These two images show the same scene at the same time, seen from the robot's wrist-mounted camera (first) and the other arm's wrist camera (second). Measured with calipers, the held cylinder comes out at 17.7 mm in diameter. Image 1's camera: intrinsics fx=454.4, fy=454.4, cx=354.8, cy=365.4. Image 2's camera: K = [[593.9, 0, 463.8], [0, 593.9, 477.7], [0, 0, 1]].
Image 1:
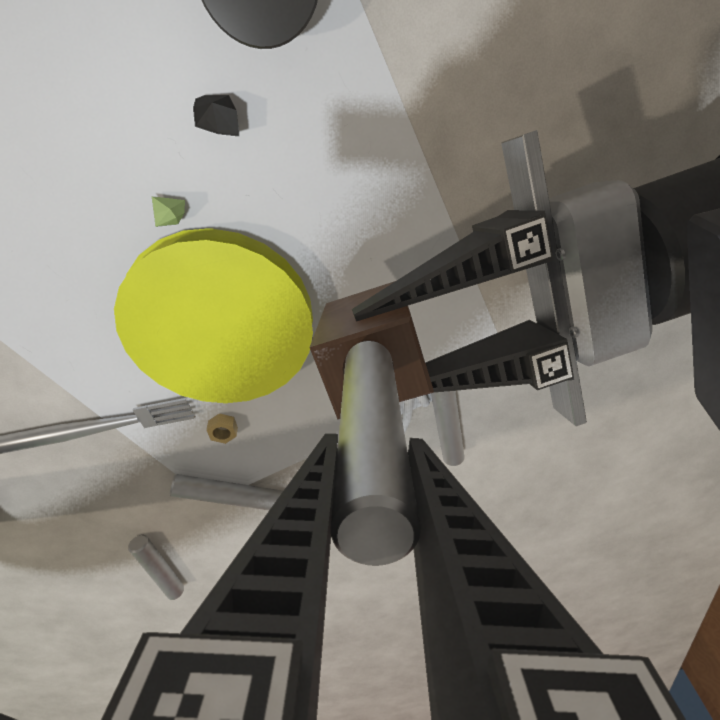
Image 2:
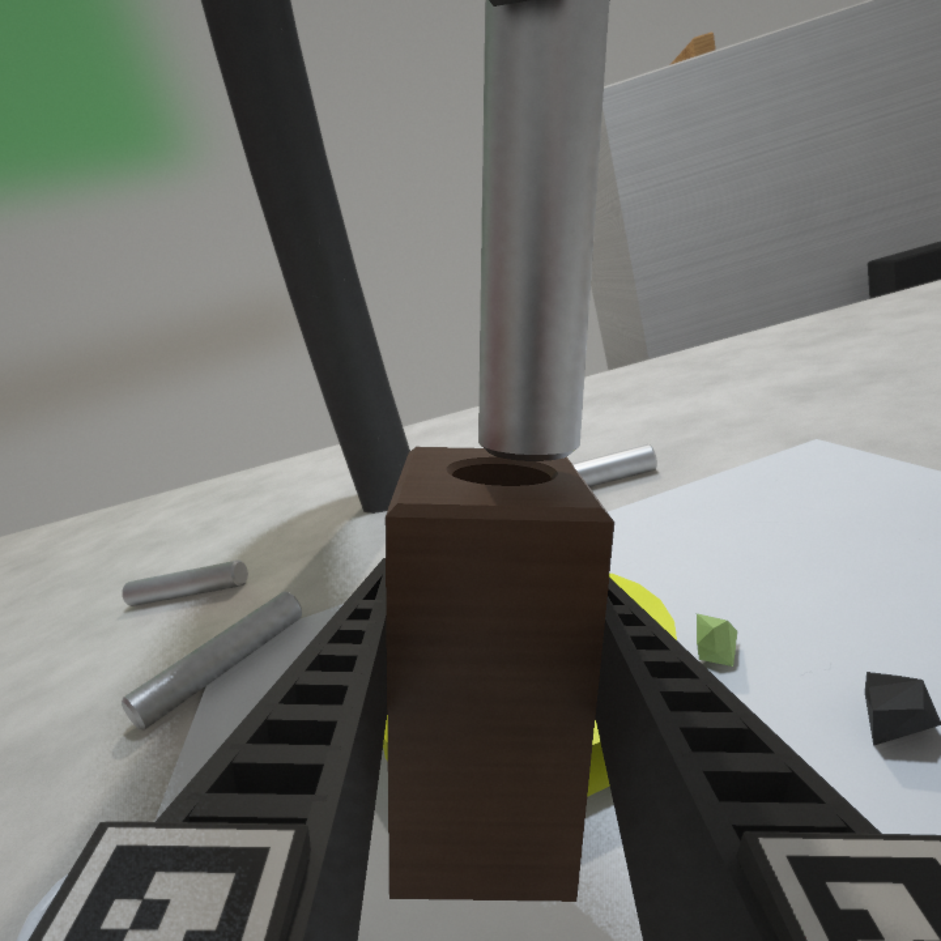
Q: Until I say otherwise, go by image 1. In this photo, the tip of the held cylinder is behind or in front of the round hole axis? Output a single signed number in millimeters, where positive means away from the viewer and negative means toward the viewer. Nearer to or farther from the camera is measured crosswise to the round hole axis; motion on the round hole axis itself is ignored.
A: -4.7
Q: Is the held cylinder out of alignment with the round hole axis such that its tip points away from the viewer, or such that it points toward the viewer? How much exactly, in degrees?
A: 1 deg toward
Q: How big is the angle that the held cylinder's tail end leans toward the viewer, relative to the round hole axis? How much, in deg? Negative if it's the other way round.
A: -1
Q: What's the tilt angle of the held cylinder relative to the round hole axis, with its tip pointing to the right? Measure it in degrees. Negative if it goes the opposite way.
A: -1
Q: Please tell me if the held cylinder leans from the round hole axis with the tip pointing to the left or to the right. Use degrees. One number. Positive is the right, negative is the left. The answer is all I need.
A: -1
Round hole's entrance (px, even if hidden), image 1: (368, 369)
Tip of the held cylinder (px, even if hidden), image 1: (368, 361)
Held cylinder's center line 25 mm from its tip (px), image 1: (369, 390)
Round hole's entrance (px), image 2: (501, 470)
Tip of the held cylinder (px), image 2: (528, 450)
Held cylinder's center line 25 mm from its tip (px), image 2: (534, 302)
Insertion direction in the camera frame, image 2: [-0.03, 0.96, 0.27]
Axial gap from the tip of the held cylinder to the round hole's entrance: 4.1 mm
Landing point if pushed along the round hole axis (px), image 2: (527, 473)
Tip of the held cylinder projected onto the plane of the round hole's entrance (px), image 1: (368, 358)
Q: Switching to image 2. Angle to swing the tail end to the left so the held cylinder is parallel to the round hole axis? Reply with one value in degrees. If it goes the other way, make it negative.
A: -1
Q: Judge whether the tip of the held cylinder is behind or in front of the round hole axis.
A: In front
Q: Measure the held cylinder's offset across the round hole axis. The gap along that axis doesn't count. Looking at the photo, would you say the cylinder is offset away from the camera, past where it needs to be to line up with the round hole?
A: No
